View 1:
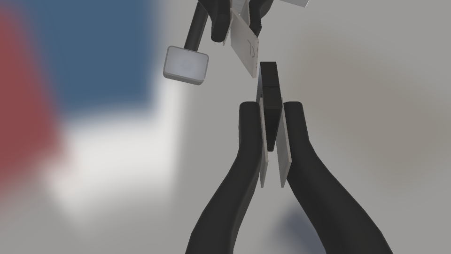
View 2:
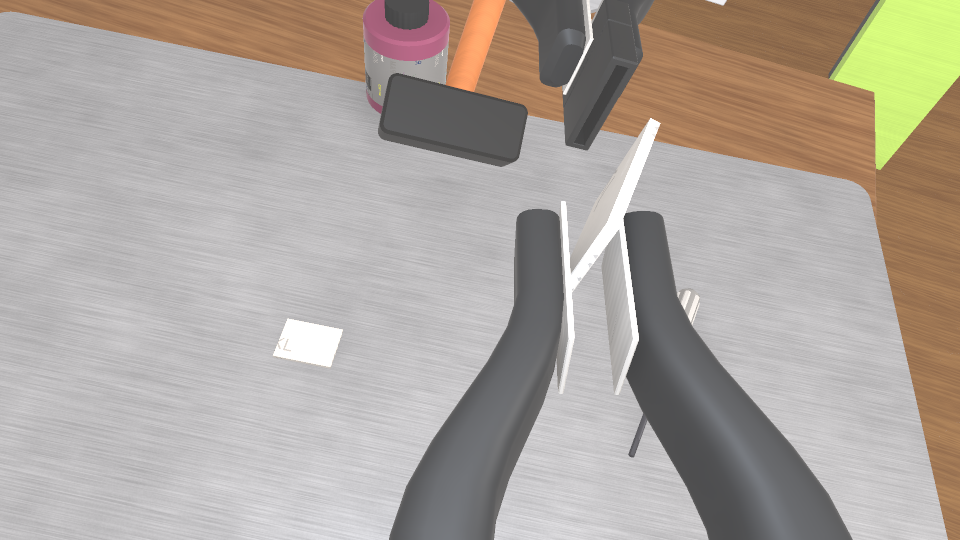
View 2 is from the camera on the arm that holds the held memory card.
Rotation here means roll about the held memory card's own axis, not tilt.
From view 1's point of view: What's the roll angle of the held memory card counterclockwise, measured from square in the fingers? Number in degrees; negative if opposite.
19
